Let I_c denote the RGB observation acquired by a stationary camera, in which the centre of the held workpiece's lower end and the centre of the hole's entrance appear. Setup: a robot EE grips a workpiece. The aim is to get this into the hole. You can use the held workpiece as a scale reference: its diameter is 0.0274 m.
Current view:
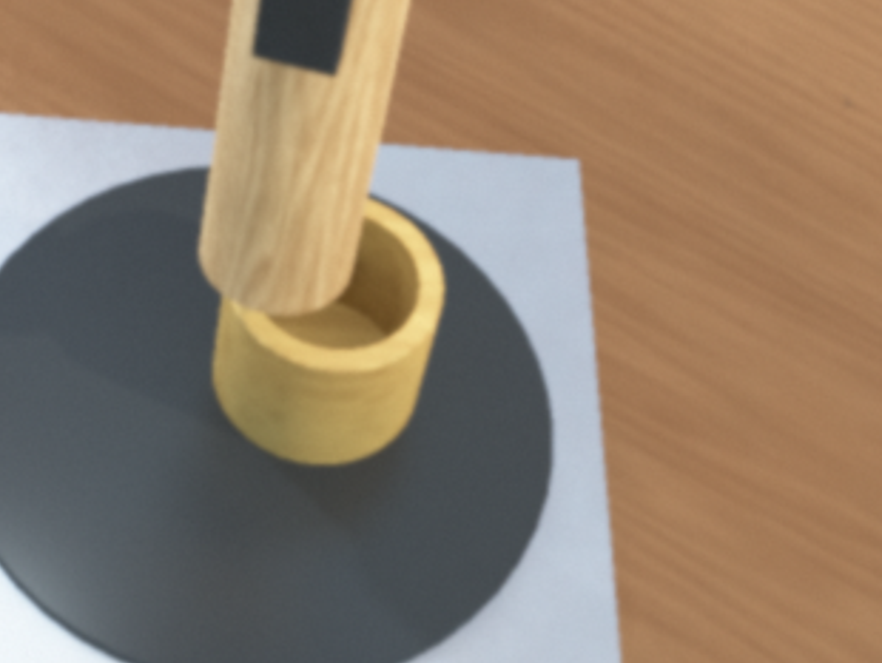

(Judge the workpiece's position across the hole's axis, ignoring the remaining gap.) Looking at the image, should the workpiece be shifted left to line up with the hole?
No

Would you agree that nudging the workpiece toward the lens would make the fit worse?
Yes

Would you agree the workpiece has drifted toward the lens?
Yes

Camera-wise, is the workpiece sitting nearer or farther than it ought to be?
nearer

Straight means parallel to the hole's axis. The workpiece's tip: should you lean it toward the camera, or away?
away

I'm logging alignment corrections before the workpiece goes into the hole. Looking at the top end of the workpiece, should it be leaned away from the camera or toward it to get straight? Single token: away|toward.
toward
